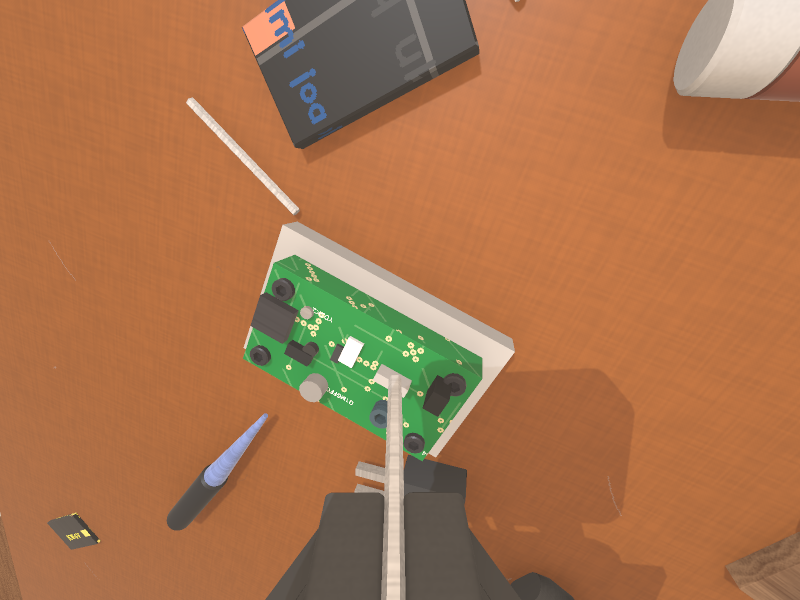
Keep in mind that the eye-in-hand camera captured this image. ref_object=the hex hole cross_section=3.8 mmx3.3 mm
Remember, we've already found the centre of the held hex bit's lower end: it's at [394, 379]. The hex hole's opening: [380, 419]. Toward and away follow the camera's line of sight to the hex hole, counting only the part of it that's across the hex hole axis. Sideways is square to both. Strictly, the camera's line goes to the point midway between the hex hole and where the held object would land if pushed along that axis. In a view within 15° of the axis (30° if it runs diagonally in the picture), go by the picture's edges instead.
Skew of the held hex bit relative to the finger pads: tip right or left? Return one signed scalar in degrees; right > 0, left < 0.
0
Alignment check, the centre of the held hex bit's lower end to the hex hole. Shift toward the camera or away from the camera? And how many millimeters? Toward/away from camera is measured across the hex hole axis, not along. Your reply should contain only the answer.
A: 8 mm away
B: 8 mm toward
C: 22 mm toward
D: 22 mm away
D
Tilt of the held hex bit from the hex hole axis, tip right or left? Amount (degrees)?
Left, 14 degrees
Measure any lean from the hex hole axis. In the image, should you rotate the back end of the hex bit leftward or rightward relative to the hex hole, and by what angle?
Leftward, 14°
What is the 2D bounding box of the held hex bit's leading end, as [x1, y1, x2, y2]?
[388, 374, 401, 383]
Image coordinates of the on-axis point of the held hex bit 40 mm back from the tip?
[393, 571]
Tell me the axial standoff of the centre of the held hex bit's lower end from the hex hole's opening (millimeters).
10 mm
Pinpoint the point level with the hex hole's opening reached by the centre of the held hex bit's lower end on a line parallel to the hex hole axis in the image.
[403, 358]
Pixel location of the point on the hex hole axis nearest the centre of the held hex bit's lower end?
[369, 443]
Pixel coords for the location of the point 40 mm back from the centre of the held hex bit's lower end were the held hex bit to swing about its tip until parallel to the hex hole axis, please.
[318, 553]
